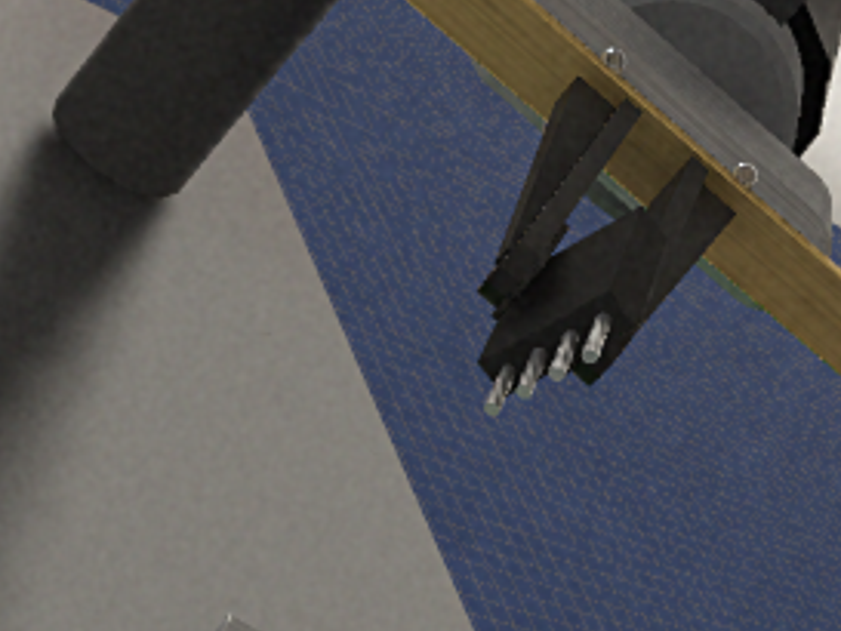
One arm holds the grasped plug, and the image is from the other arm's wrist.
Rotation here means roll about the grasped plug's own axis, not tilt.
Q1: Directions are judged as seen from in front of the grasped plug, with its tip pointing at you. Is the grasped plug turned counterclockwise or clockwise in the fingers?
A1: clockwise

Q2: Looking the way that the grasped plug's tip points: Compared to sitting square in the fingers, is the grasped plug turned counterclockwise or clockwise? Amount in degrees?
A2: counterclockwise, 17.1 degrees

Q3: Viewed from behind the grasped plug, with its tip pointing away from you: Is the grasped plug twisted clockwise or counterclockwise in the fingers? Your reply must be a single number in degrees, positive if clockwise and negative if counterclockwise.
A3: -17.1

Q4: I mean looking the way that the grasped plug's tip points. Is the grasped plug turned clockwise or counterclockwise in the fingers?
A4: counterclockwise
